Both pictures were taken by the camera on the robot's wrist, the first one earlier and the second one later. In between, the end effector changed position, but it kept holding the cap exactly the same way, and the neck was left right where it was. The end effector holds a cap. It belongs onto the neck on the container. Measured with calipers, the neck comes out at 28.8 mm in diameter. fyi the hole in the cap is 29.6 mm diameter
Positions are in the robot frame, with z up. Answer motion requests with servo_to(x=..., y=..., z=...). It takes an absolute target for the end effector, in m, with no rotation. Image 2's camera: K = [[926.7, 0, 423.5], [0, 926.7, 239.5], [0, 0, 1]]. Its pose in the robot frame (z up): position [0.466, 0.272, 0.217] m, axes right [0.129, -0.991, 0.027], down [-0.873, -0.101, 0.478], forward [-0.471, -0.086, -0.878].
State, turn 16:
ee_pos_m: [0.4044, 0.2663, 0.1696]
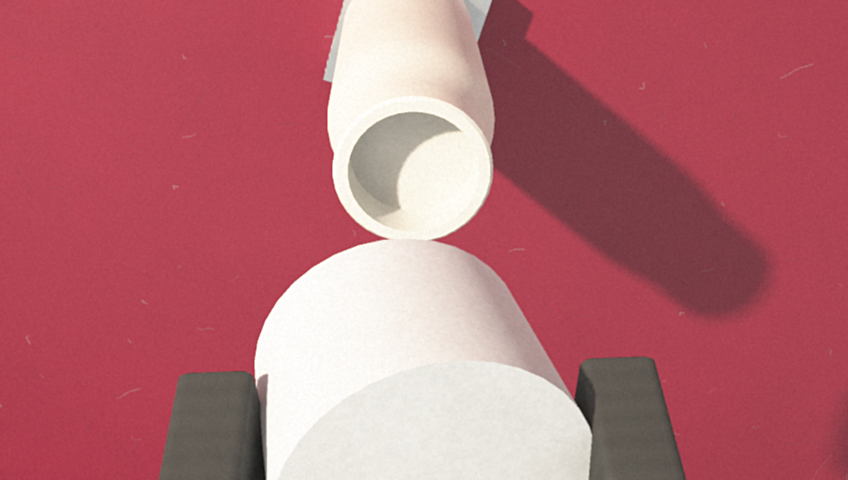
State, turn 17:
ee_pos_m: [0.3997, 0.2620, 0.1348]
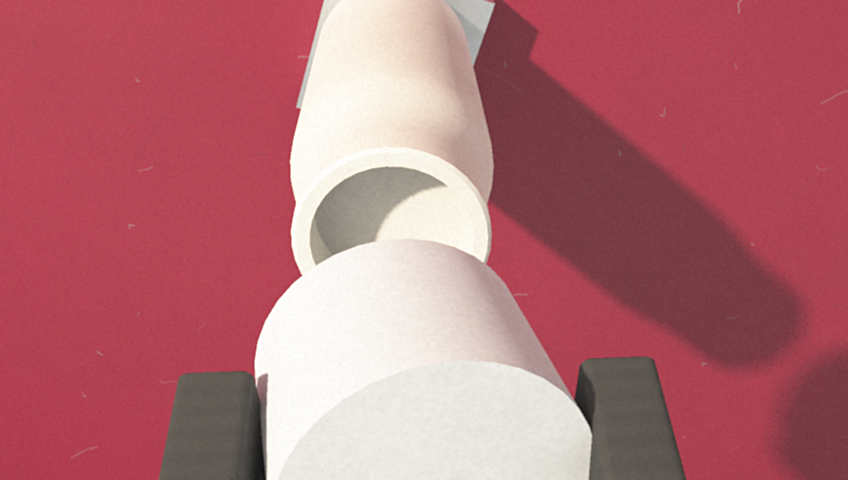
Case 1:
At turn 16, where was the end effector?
[0.4044, 0.2663, 0.1696]
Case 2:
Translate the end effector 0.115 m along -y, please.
servo_to(x=0.3997, y=0.1470, z=0.1348)
